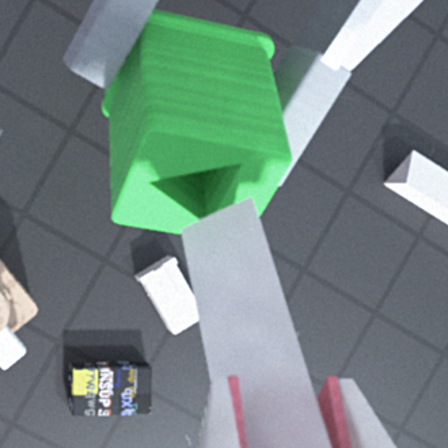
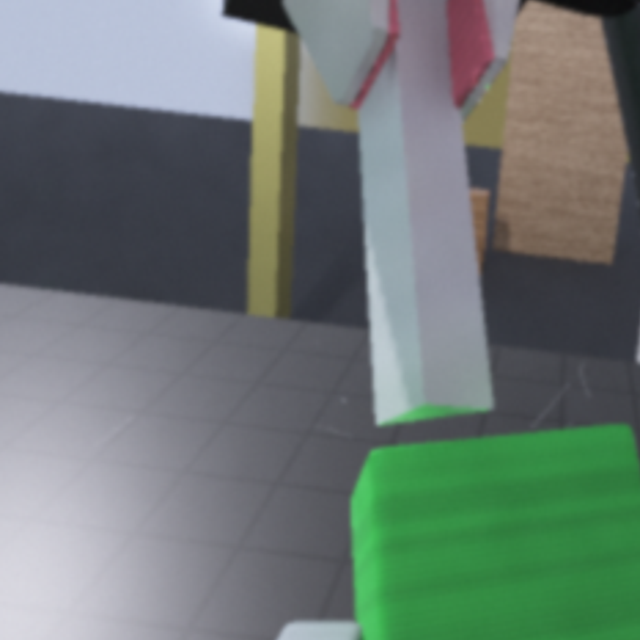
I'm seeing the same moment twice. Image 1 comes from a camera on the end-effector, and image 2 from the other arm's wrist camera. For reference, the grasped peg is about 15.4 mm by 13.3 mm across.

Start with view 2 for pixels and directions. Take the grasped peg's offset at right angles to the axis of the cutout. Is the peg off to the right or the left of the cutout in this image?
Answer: The left
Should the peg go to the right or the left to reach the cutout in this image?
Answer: The right
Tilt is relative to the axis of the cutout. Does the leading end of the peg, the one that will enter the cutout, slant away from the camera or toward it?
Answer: away
